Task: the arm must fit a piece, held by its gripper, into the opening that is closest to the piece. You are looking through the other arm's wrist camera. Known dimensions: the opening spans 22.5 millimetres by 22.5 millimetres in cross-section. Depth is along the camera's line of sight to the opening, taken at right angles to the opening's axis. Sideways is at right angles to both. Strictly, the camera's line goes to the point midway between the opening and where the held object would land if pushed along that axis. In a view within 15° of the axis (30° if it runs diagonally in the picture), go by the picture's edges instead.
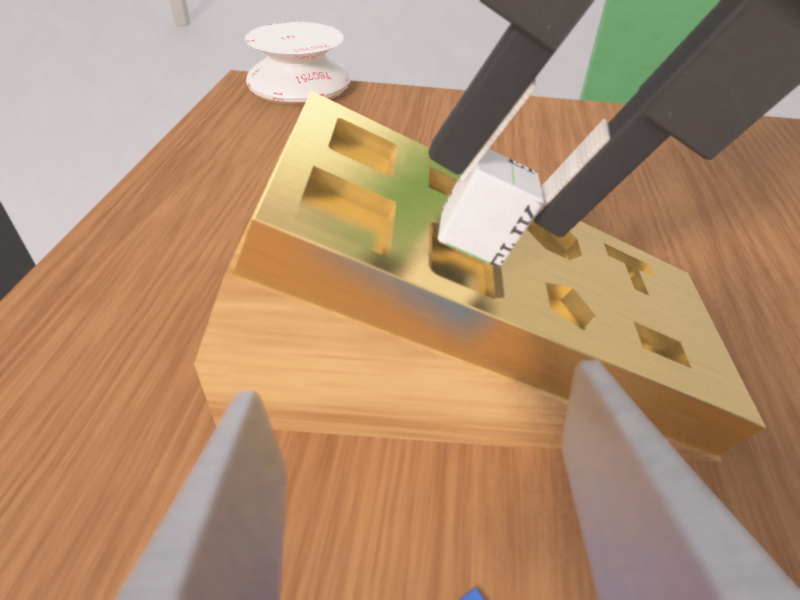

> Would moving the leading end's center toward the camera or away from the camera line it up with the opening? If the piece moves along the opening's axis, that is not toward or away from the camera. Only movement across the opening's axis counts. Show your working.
Leading end at (469, 238), opening at (466, 260)
Gap along the axis ≈ 2.5 mm
Pushed straight in, it lands at (465, 244)
Its miss has a component of 12.4 px away from the camera
Scale that way ≈ 1.64 px/mm
Offset = 12.4 / 1.64 = 7.6 mm
=> Toward
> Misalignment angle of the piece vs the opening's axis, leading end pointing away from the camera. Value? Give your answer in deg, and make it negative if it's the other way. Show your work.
Leading end at (469, 238)
20 mm back along its center line: (500, 186)
If it were straight, that would be at (504, 191)
The difference has a component of 1.8 px away from the camera
At about 1.41 px/mm, that's 1.8 / 1.41 = 1.3 mm
Its tail end leans asin(1.3 / 20) = 4° that way, so its leading end points toward the camera
=> -4
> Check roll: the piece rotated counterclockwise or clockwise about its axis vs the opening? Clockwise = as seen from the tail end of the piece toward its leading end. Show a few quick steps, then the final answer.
Across its leading end, its midline runs from (441, 226) to (497, 251)
Matched to the opening, that would run from (441, 227) to (497, 249)
So it's rolled about 6° clockwise
=> Clockwise
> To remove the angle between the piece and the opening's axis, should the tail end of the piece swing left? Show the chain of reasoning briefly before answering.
Leading end at (469, 238)
20 mm back along its center line: (500, 186)
If it were straight, that would be at (504, 191)
The difference has a component of 5.6 px left
At about 3.33 px/mm, that's 5.6 / 3.33 = 1.7 mm
Its tail end leans asin(1.7 / 20) = 5° that way, so its leading end points right
=> No
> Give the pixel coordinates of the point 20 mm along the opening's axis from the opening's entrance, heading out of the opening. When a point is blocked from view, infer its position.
(501, 212)
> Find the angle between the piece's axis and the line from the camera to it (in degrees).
64
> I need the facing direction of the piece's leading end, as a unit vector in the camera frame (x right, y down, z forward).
[-0.39, 0.72, 0.58]
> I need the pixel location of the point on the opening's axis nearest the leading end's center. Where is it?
(470, 254)
